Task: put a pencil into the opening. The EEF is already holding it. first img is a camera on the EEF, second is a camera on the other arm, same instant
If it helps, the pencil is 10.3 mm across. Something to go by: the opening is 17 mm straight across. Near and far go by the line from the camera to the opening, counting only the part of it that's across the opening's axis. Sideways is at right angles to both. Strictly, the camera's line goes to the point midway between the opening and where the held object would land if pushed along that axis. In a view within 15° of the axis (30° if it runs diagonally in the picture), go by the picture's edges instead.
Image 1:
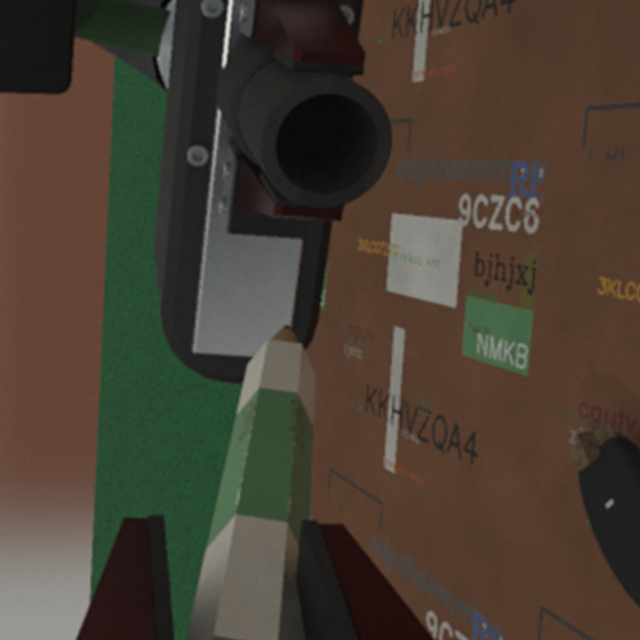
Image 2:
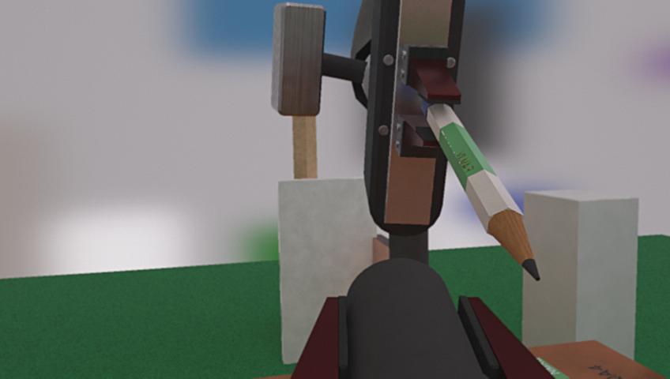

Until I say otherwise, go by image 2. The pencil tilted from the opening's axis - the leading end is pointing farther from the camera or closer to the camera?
Farther

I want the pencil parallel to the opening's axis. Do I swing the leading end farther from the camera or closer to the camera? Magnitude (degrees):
Closer, 10.9 deg

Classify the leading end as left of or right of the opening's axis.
Right
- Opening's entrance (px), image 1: x=326, y=144
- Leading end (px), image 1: x=286, y=327
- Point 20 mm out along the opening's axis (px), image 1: x=351, y=169
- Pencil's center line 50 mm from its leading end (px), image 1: x=271, y=441
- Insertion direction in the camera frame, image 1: [0.01, -0.30, 0.95]
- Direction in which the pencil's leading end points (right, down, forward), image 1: [0.20, -0.25, 0.95]
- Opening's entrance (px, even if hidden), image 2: x=397, y=304
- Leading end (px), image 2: x=537, y=279
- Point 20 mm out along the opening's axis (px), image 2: x=388, y=262
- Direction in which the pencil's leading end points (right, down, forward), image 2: [0.04, 0.48, -0.88]
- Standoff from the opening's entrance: 4.6 mm
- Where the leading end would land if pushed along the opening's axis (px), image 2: x=546, y=289
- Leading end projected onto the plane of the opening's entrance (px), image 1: x=282, y=318

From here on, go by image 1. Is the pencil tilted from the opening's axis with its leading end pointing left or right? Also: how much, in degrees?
Right, 10.9 deg

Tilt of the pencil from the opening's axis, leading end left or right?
Right
